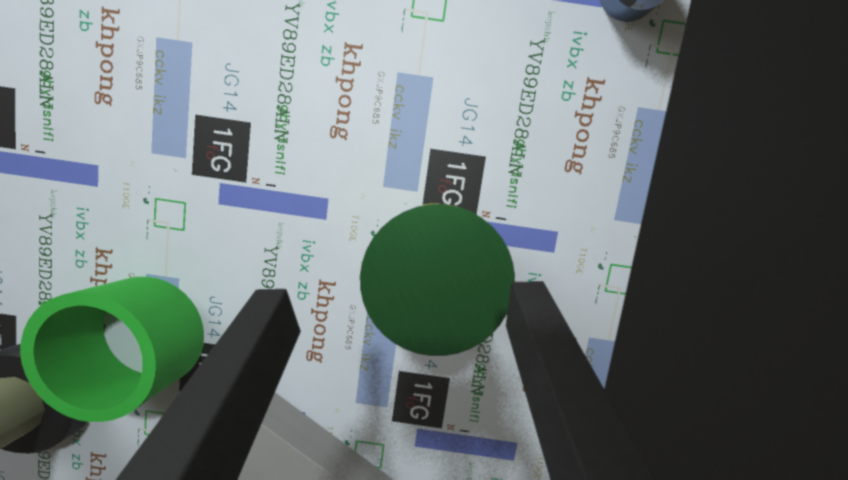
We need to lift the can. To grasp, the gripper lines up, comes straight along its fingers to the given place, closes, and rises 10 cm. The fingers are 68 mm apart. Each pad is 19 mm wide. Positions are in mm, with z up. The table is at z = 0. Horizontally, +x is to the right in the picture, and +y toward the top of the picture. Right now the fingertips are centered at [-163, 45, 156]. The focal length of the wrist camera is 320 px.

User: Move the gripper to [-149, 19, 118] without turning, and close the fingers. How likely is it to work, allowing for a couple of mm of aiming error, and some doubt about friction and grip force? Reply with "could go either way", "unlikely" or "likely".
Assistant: could go either way

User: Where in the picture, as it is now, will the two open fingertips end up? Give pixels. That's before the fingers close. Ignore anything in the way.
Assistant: [363, 339] and [516, 335]

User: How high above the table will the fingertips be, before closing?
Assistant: 118 mm

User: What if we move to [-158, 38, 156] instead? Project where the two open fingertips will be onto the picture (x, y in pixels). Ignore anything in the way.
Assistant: [310, 330] and [522, 324]

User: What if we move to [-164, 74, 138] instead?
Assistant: [309, 216] and [495, 210]

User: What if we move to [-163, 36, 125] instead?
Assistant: [326, 305] and [488, 301]

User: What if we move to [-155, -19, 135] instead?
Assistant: [342, 444] and [510, 441]

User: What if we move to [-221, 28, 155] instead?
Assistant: [123, 359] and [326, 354]

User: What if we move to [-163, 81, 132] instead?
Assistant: [316, 198] and [495, 192]

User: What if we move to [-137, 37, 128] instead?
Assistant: [386, 306] and [553, 301]

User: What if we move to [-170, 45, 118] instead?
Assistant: [313, 282] and [468, 277]
